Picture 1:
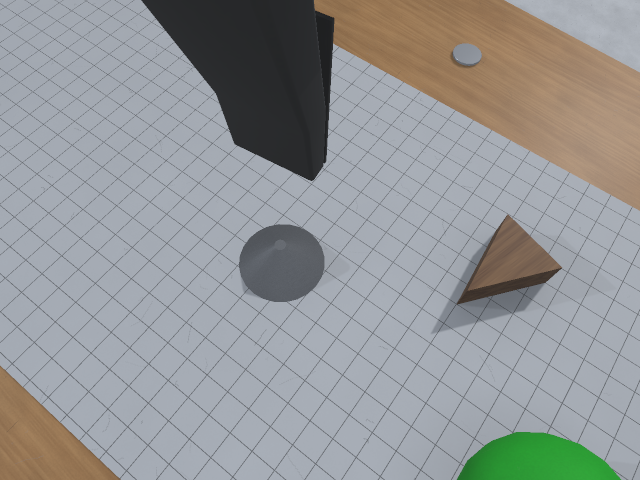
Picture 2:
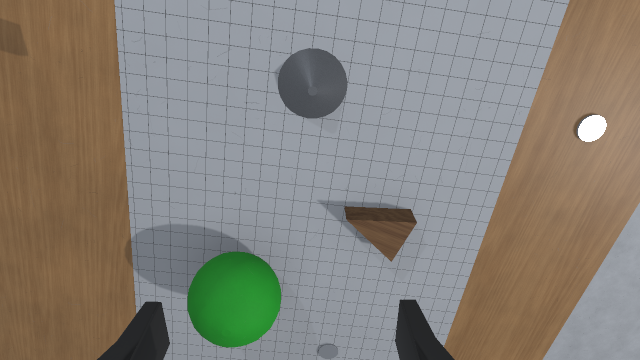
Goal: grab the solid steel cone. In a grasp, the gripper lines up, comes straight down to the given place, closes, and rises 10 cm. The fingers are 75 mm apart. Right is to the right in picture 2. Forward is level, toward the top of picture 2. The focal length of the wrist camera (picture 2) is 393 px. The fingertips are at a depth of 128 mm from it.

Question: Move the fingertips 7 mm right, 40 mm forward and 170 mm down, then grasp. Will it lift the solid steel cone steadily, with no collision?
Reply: No.

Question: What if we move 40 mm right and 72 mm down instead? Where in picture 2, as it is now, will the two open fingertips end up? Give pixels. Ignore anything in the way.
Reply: (297, 212) and (449, 212)

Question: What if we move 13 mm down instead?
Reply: (178, 296) and (390, 294)

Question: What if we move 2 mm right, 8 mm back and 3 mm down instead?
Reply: (179, 334) and (399, 331)

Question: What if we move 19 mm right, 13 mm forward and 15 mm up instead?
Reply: (209, 325) and (479, 322)

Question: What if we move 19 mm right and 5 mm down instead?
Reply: (227, 311) and (449, 309)
